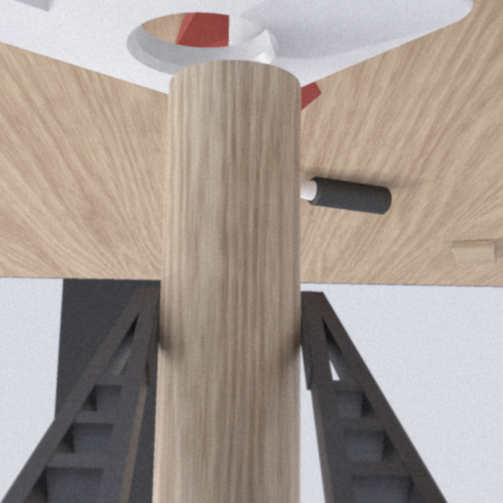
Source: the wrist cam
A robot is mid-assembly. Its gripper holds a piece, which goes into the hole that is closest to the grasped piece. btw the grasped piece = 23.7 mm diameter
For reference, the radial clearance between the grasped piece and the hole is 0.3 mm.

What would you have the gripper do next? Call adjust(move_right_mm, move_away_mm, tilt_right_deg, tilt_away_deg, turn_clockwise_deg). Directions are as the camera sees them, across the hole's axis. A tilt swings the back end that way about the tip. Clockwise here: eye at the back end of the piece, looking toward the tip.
adjust(-6.0, 0.0, 0, 1, 0)
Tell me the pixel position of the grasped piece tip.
[234, 88]
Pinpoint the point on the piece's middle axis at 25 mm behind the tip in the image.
[231, 223]
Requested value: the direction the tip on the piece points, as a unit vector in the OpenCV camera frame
[0.02, -0.97, 0.23]
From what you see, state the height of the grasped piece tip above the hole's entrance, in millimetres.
7.6
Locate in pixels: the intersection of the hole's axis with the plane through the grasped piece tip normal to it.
[201, 87]
